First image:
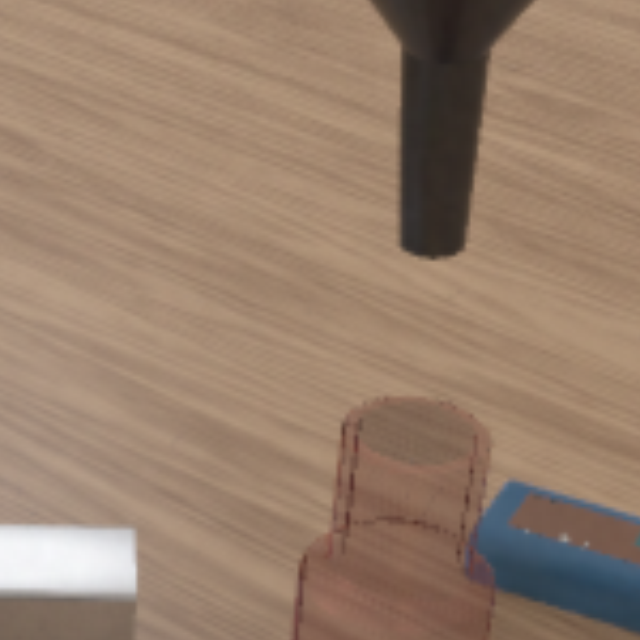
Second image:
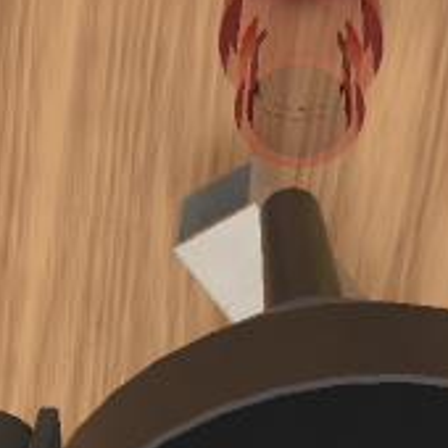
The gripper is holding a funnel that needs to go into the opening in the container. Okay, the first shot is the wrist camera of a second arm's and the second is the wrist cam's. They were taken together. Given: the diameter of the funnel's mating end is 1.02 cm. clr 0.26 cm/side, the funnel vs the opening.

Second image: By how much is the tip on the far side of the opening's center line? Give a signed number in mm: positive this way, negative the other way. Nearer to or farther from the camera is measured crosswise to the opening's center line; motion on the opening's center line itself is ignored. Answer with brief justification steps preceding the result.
The second image: tip at (290, 214), opening at (299, 111)
The first image: tip at (432, 241), opening at (416, 432)
Let g be the gap along the axis, d the offset away from the second image's camera, and s the offset to the right in the second image
s ≈ -0.9 mm
In the second image it looks 13.5 mm out along the axis: 0.46 g + 0.89 d = 13.5
In the first image it looks 23.1 mm out along the axis: 0.86 g + 0.21 d - 0.47 s = 23.1
Solving: g = 25.9 mm, d = 1.8 mm
=> +1.8
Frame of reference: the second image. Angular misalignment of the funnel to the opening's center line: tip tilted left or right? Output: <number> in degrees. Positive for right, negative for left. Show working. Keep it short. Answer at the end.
Tip at (290, 214)
30 mm back along its center line: (312, 354)
If it were straight, that would be at (286, 351)
The difference has a component of 25.8 px right
At about 8.77 px/mm, that's 25.8 / 8.77 = 2.9 mm
Its back end leans asin(2.9 / 30) = 6° that way, so its tip points left
=> -6
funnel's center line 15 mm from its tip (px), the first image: (440, 128)
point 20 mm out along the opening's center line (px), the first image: (435, 292)
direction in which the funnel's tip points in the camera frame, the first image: [0.02, 0.75, 0.66]
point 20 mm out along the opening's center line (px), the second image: (298, 180)
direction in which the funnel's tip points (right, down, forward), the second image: [-0.10, -0.48, 0.87]
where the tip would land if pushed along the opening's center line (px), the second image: (293, 122)
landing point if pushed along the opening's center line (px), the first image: (407, 425)
